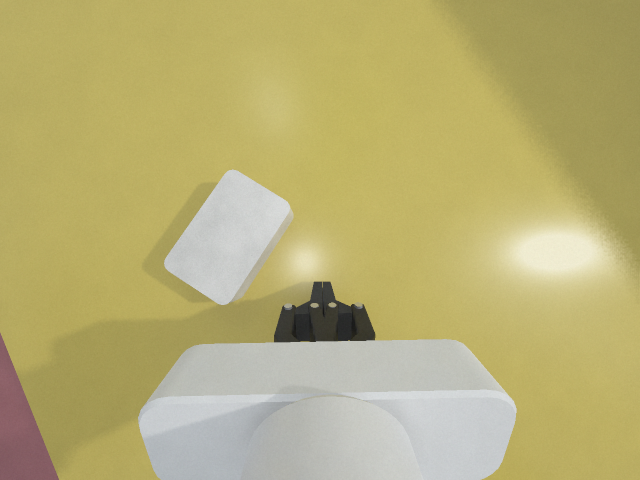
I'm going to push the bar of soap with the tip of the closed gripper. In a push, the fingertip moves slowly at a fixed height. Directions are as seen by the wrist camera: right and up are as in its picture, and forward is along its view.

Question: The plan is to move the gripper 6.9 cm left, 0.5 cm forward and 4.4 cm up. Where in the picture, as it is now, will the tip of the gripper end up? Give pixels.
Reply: (230, 233)

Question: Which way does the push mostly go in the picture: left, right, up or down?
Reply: left

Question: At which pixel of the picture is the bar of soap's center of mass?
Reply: (234, 237)

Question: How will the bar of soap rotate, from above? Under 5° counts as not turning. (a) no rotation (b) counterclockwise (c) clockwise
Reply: a

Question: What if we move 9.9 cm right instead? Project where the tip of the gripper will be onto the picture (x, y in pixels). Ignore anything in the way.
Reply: (456, 293)

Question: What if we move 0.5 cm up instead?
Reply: (322, 286)

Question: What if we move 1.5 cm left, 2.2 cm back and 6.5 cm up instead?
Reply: (299, 199)

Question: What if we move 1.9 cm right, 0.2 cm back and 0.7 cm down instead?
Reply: (348, 304)

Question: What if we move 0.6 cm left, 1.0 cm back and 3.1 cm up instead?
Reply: (313, 251)
